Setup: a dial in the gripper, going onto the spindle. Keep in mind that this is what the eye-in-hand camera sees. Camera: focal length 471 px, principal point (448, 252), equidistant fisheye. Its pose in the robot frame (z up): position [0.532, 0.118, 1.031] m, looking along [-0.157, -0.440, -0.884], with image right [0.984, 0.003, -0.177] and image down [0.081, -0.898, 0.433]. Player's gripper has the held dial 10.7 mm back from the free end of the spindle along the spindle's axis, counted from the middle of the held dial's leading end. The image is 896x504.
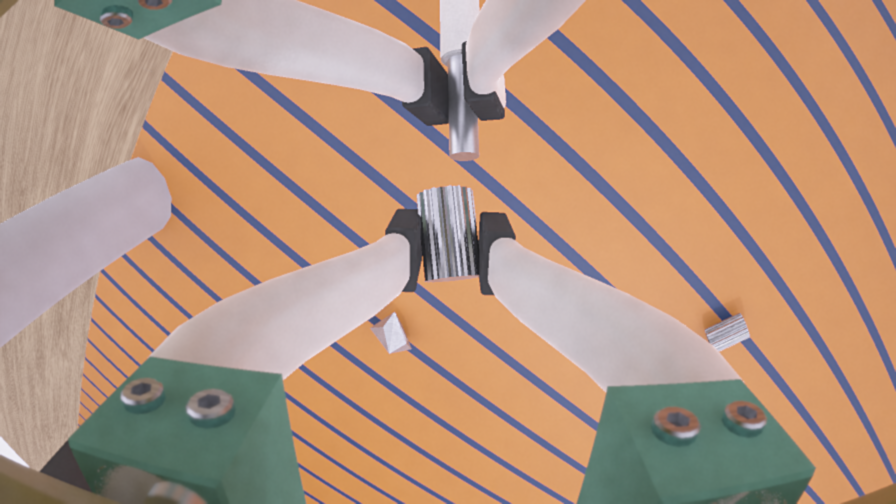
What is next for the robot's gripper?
Swing the dial's back end 5° left, pivoting on its leading end. Shift the dial 5.7 mm right. Then slide it straight on.
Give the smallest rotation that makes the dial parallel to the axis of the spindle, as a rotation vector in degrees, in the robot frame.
[1, -3, -4]
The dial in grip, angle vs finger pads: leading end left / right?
Left
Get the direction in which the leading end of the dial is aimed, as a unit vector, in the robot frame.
[-0.20, 0.83, -0.52]
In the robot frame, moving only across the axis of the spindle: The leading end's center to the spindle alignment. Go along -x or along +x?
+x
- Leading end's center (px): (444, 193)
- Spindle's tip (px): (464, 156)
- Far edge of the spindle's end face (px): (464, 160)
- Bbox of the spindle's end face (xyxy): [449, 151, 479, 160]
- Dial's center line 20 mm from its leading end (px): (452, 265)
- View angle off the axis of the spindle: 72°
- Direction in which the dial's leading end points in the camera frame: [-0.10, -0.99, 0.13]
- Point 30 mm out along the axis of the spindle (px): (466, 263)
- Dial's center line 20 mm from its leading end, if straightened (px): (445, 266)
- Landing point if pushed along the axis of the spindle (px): (443, 156)
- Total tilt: 5°
